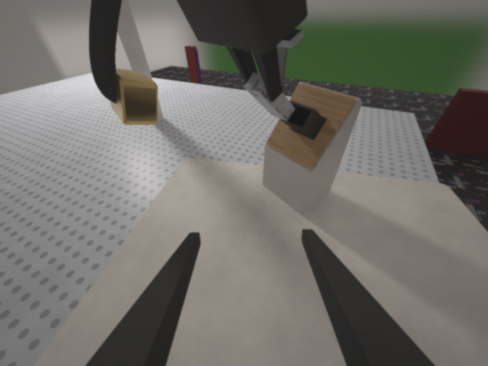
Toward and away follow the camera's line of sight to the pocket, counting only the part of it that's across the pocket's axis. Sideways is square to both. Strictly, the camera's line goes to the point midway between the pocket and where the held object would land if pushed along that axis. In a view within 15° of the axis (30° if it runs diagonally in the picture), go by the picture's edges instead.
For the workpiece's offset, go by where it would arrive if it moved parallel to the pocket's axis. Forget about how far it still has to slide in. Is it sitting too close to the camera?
No
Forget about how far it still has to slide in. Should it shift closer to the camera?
Yes
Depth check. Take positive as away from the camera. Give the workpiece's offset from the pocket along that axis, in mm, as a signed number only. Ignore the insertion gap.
+17
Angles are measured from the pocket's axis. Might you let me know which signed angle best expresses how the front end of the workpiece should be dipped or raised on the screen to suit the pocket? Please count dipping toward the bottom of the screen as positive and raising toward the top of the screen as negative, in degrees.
-6°
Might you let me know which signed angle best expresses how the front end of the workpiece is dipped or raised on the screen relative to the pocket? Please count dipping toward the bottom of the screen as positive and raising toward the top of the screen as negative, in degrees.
+6°
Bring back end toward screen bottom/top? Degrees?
Toward screen bottom, 6°
